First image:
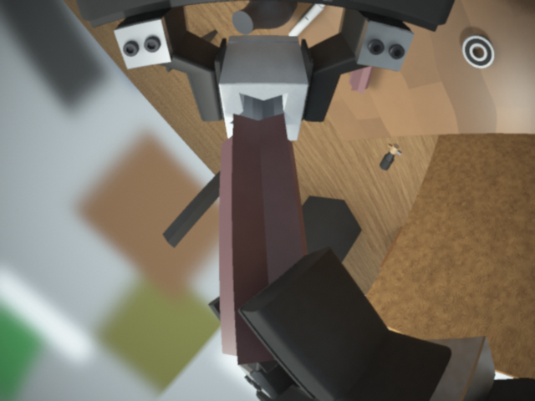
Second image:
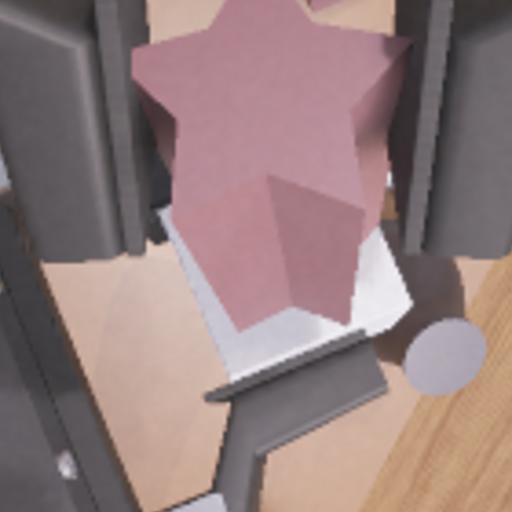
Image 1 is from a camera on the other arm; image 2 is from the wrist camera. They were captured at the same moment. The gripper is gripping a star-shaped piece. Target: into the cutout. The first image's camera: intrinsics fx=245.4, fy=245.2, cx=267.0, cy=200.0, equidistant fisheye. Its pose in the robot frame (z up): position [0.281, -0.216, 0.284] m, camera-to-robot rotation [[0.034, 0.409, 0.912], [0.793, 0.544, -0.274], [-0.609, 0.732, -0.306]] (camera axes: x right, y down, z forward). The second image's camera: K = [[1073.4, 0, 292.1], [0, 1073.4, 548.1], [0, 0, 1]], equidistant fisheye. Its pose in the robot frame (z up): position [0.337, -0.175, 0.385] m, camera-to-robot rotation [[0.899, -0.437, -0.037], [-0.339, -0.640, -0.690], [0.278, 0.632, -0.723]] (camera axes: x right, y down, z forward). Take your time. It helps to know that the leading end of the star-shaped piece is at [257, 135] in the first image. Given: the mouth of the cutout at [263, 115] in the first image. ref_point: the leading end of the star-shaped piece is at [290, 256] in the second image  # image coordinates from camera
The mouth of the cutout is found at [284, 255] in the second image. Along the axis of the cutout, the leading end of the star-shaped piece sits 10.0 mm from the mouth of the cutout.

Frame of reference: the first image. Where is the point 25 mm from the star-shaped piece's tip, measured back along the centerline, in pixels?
[261, 197]
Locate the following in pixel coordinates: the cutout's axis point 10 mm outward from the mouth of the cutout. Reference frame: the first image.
[263, 135]
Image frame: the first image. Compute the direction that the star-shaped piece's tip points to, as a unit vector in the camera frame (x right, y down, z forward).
[-0.06, -0.90, 0.43]
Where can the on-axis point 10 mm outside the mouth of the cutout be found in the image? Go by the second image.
[284, 244]
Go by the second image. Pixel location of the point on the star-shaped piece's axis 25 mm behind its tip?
[284, 216]
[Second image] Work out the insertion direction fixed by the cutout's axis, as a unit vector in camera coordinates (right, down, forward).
[-0.01, -0.10, 0.99]
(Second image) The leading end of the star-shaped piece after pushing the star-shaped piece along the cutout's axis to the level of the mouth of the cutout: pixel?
[290, 266]
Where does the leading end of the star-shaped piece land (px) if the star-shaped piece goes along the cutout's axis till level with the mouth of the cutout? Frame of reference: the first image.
[257, 115]
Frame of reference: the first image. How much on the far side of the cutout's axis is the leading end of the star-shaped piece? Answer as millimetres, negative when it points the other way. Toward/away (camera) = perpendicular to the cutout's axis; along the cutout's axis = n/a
+0.2
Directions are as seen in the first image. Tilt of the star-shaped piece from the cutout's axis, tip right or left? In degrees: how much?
3° left
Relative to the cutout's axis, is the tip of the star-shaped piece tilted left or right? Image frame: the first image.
left
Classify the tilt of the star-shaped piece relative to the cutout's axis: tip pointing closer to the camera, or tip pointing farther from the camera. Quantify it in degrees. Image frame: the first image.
1° farther
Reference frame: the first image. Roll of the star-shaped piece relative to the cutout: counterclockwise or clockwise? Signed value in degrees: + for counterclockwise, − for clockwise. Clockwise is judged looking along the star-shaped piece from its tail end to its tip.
-2
